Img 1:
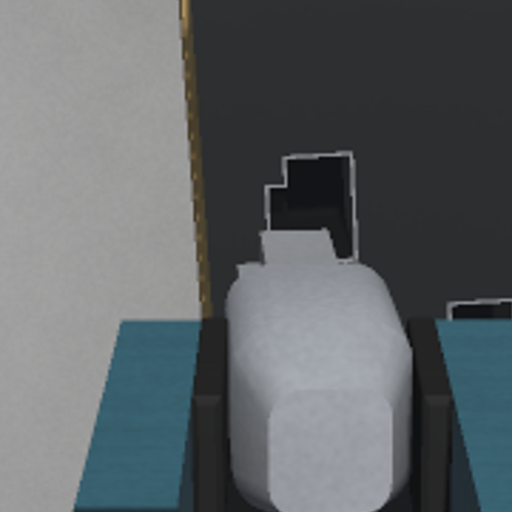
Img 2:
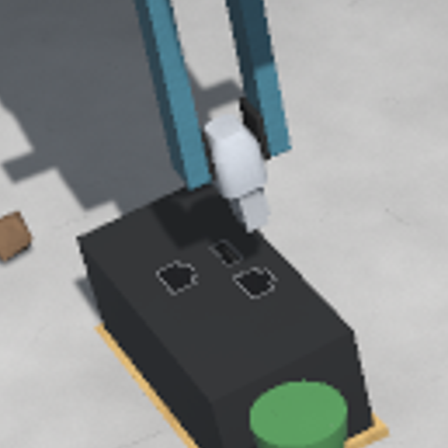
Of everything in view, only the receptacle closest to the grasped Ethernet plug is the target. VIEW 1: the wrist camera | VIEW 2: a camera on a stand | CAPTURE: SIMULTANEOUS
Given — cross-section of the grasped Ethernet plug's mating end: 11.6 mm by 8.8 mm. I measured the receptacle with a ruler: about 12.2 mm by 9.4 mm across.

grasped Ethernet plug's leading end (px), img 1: [293, 285]
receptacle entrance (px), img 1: [320, 208]
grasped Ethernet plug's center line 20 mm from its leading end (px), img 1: [312, 371]
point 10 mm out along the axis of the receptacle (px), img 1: [326, 239]
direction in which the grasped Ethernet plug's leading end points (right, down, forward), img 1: [-0.07, -0.21, 0.98]
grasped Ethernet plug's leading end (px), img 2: [251, 218]
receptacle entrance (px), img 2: [254, 282]
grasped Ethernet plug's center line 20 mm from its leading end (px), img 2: [235, 166]
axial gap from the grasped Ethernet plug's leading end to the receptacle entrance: 23.2 mm
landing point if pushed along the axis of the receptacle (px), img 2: [265, 277]
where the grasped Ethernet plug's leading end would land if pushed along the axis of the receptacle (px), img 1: [285, 209]
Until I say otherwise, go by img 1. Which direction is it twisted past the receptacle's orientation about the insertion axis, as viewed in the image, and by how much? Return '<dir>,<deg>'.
clockwise,3
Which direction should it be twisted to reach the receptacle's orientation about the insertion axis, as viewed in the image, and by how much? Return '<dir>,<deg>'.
counterclockwise,3
